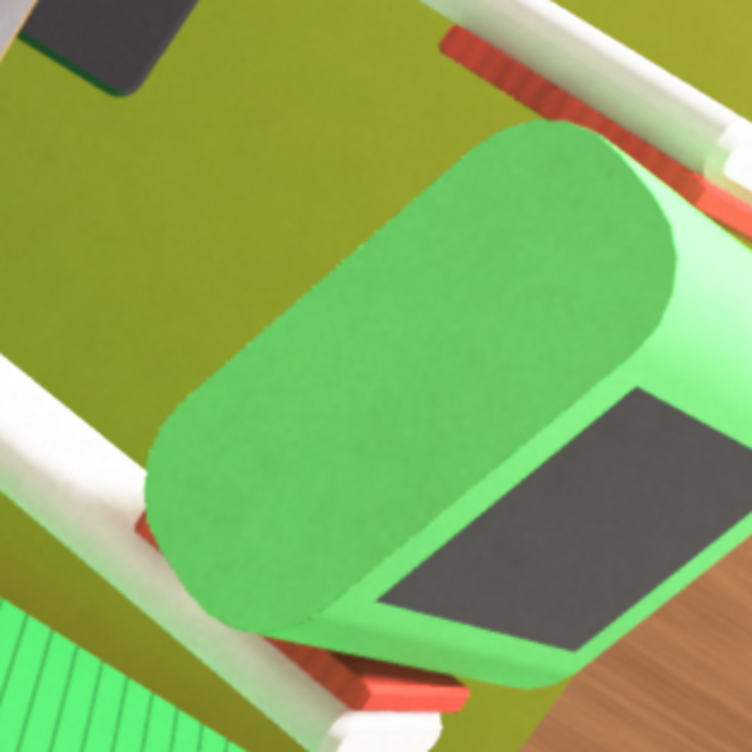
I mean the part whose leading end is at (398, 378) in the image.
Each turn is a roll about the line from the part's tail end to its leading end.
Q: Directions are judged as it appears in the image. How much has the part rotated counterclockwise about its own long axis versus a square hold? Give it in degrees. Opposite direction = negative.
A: -16
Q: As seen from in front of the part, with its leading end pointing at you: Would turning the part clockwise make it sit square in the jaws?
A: No
